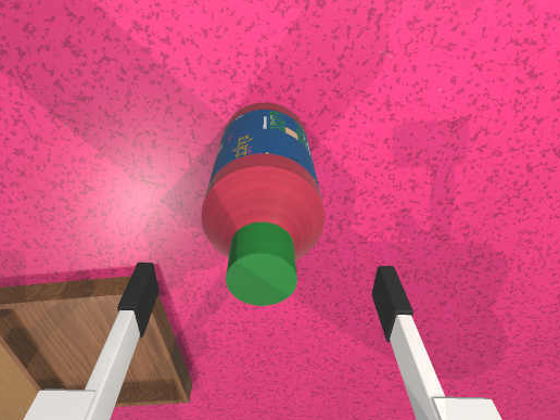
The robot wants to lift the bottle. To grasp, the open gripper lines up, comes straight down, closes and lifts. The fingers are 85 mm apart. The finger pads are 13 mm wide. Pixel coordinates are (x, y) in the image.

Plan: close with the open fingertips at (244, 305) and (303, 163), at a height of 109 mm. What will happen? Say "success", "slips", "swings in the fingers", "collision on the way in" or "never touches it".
success
